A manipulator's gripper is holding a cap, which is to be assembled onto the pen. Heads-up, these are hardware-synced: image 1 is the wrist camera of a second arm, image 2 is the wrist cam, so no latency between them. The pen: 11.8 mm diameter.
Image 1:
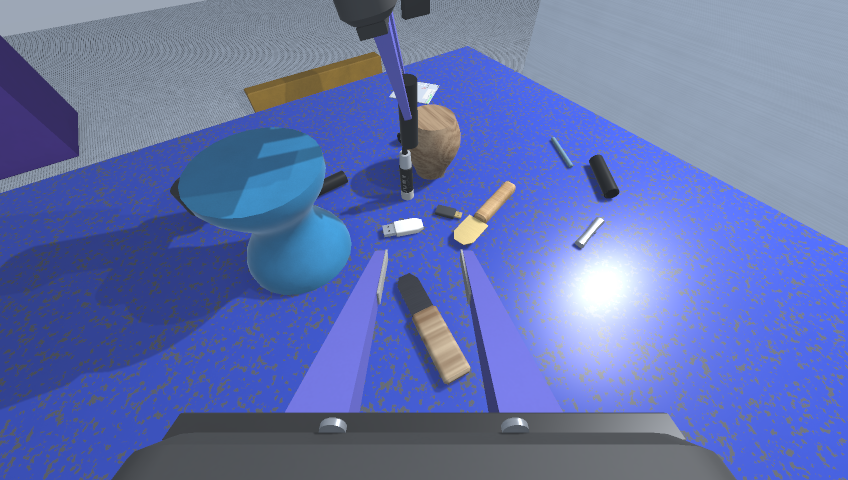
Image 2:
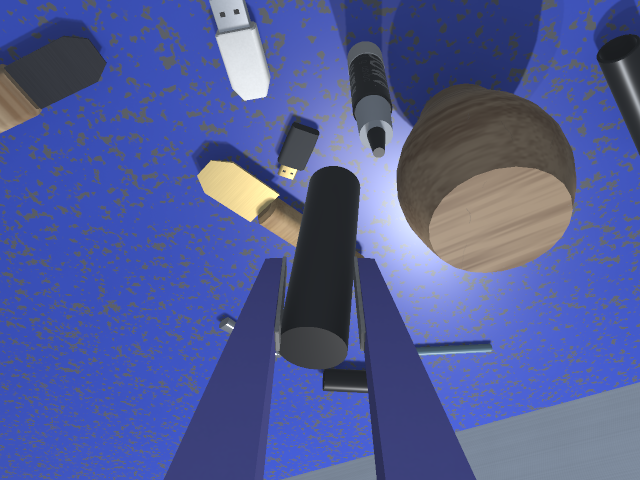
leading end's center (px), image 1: (409, 143)
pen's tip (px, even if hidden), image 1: (404, 143)
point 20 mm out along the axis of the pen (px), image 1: (403, 124)
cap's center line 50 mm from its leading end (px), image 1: (407, 89)
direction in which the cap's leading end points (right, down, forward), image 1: [0.00, 0.51, 0.86]
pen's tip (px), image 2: (378, 152)
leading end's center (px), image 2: (334, 186)
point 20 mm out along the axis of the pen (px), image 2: (385, 193)
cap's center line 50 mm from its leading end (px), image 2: (315, 322)
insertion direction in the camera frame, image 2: [0.00, -0.68, 0.73]
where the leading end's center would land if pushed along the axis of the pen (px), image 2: (333, 166)
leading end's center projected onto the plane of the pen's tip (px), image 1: (410, 152)
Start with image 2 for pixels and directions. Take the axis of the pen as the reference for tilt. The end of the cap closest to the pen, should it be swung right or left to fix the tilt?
It should be swung left.
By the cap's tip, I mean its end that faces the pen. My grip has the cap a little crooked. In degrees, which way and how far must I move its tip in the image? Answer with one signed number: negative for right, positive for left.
6°
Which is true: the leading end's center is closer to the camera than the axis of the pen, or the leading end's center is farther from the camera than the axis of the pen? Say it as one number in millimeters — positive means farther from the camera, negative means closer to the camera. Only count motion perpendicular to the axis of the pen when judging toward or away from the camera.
3.3
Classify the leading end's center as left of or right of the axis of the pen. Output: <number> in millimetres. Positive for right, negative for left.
-14.0
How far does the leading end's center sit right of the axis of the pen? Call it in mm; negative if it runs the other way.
-14.0
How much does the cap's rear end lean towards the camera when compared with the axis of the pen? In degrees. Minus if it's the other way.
1
